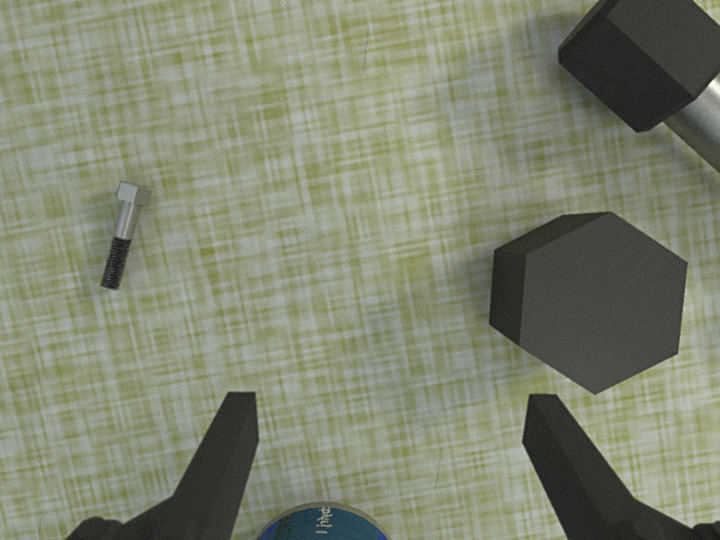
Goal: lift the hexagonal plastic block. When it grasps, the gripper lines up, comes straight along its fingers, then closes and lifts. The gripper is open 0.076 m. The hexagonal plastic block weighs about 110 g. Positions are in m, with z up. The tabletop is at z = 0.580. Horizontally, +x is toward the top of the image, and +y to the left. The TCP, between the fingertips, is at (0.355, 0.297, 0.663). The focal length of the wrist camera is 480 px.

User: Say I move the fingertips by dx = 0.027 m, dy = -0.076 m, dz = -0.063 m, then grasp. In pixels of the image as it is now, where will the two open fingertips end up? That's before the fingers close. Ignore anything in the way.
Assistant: (473, 292) and (658, 294)

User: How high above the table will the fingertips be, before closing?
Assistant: 0.020 m

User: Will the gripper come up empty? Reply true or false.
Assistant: false

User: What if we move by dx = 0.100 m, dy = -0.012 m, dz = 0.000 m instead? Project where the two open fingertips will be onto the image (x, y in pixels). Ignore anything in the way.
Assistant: (295, 54) and (580, 57)
